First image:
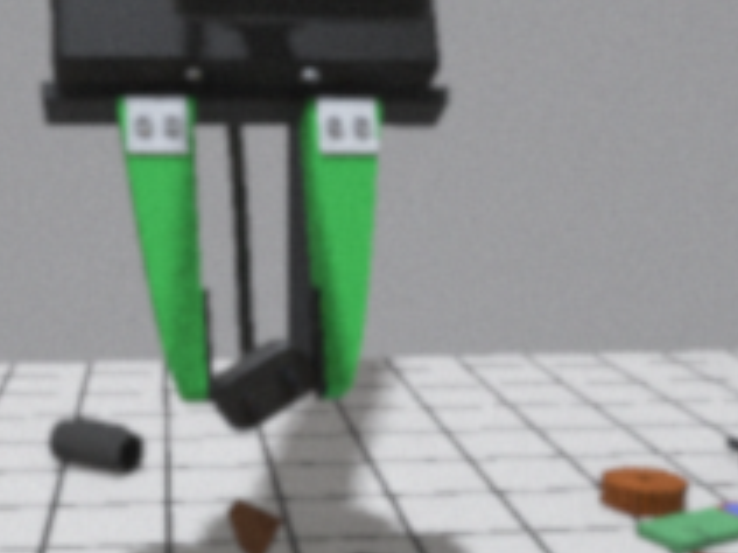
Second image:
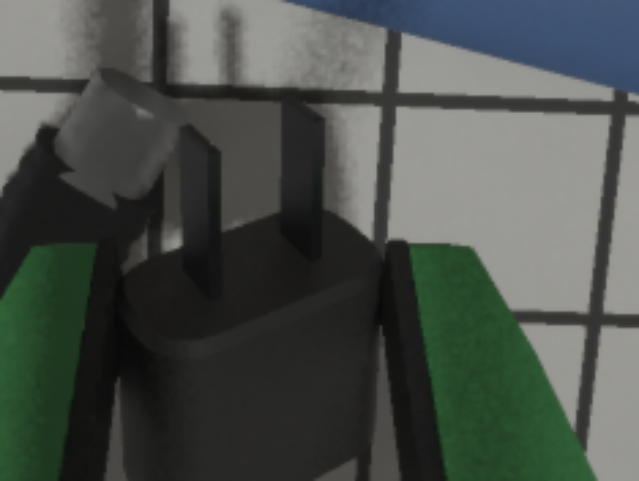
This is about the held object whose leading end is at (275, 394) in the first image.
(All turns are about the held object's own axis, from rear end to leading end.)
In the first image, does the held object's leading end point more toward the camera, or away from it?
toward
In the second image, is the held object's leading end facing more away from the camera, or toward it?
toward
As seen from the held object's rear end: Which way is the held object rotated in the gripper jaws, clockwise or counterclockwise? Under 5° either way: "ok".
clockwise
